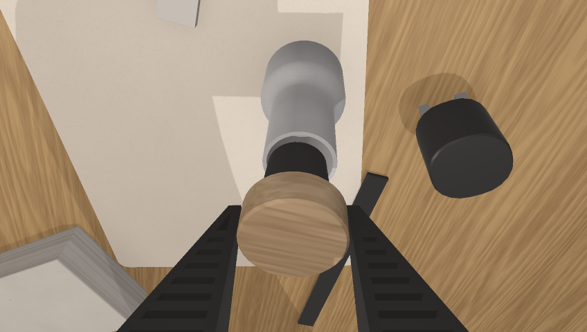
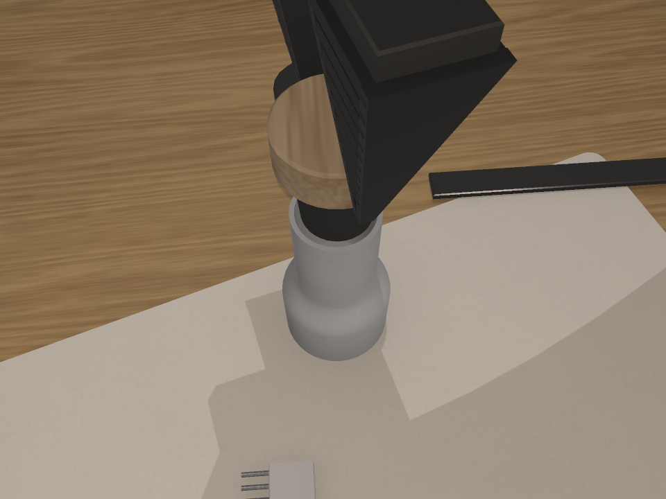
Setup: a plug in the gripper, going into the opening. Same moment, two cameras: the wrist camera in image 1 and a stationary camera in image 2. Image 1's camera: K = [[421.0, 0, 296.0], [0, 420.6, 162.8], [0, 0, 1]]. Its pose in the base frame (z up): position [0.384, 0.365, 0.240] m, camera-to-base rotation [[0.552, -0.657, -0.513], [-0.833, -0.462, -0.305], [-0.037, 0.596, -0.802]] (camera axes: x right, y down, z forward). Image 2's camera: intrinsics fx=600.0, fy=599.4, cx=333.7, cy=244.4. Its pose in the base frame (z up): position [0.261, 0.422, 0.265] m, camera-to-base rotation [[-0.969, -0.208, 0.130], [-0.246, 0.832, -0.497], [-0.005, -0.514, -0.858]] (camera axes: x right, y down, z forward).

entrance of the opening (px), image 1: [299, 163]
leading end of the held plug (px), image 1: [297, 166]
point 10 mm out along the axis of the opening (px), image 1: [299, 177]
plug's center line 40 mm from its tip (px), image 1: [293, 233]
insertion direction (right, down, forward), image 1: [0.04, -0.60, 0.80]
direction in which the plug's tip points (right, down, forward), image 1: [0.04, -0.60, 0.80]
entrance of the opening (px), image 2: [335, 211]
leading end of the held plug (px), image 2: [337, 209]
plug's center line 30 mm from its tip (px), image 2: [336, 153]
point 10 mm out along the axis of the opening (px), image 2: [335, 194]
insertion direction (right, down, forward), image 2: [0.01, 0.51, 0.86]
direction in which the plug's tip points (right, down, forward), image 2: [0.01, 0.51, 0.86]
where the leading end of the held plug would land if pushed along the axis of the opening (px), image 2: [337, 213]
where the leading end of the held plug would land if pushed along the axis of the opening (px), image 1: [297, 163]
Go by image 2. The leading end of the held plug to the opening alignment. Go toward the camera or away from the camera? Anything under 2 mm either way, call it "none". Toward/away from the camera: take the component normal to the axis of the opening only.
none
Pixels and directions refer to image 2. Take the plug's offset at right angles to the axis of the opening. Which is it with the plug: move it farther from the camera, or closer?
Move it farther from the camera, 0.9 mm.
